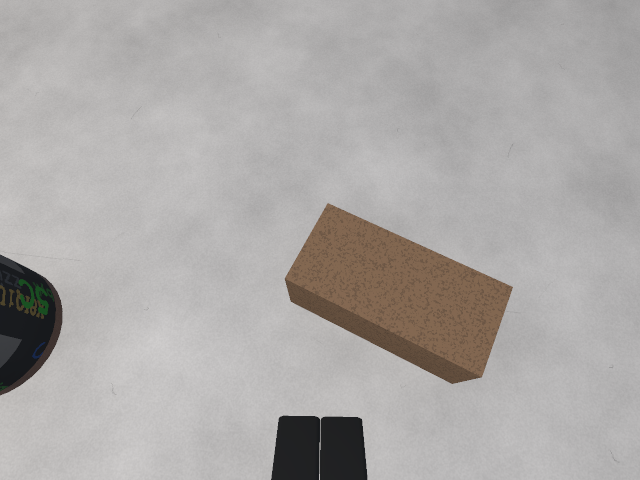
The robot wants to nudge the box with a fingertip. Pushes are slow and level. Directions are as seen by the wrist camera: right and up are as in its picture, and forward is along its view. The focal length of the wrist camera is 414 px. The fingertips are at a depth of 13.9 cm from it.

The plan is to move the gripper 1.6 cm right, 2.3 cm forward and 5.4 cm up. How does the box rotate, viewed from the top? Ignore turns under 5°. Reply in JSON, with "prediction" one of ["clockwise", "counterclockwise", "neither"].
{"prediction": "clockwise"}
